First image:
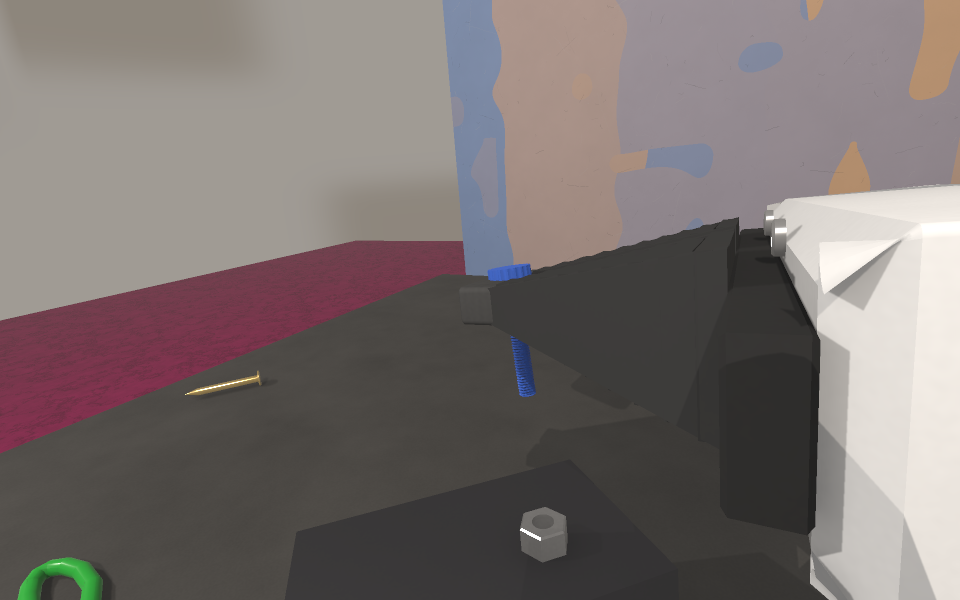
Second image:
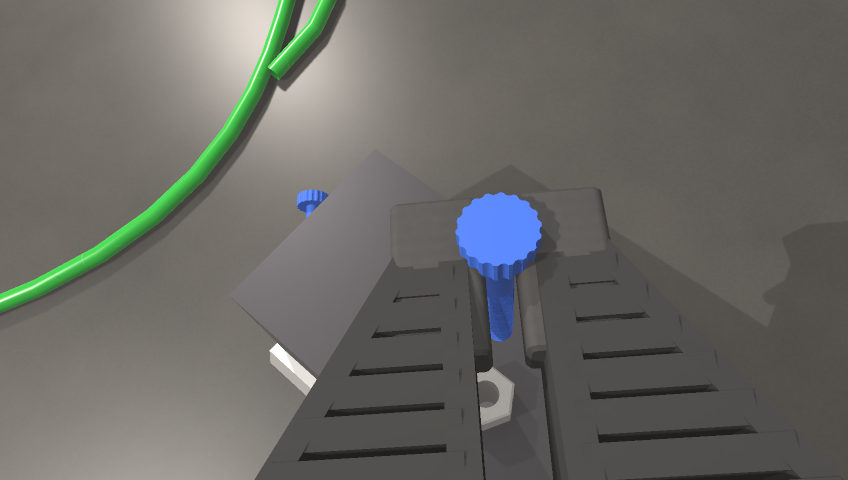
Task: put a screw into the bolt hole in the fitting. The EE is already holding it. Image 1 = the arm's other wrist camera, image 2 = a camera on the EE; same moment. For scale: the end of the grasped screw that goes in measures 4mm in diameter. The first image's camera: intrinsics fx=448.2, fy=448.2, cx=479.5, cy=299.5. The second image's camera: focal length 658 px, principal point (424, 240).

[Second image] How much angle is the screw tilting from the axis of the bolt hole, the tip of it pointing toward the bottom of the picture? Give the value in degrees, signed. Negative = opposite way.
+4
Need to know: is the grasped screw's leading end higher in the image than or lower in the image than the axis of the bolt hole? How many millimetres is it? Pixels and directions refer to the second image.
3 mm higher
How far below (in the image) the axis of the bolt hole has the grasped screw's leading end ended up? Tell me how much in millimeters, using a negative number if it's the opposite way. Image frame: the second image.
-3
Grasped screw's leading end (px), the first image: (527, 393)
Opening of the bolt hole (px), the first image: (543, 521)
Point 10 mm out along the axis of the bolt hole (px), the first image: (539, 482)
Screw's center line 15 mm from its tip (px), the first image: (518, 330)
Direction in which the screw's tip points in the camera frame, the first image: [0.16, 0.98, 0.14]
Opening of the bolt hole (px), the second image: (485, 394)
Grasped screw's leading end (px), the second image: (499, 329)
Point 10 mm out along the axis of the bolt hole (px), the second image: (484, 380)
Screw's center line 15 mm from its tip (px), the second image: (499, 285)
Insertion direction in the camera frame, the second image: [0.11, 0.44, 0.89]
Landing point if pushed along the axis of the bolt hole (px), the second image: (500, 380)
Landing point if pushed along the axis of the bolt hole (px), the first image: (538, 511)
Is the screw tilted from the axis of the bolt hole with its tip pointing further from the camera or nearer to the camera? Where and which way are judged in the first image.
Nearer
